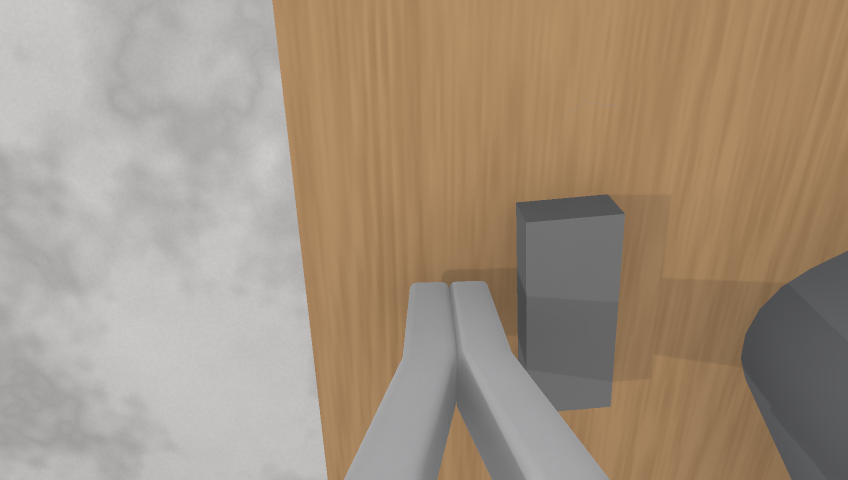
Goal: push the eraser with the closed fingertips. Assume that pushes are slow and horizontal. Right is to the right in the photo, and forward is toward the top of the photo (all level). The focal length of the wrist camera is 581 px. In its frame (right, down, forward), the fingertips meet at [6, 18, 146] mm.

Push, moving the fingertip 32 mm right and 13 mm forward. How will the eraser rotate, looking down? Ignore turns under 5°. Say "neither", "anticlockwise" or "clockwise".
clockwise

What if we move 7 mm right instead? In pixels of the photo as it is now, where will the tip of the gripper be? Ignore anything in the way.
[477, 311]

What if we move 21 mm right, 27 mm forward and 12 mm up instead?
[553, 231]
